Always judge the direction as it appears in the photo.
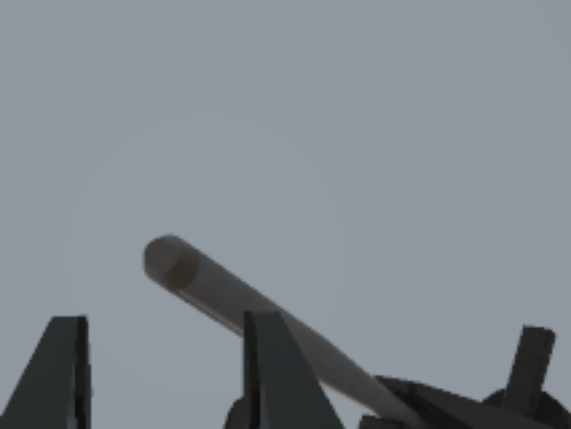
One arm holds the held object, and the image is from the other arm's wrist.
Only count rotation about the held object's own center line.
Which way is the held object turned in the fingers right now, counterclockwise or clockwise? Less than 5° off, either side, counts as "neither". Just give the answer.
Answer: clockwise
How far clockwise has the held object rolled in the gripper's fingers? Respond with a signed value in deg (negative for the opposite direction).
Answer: 20.0
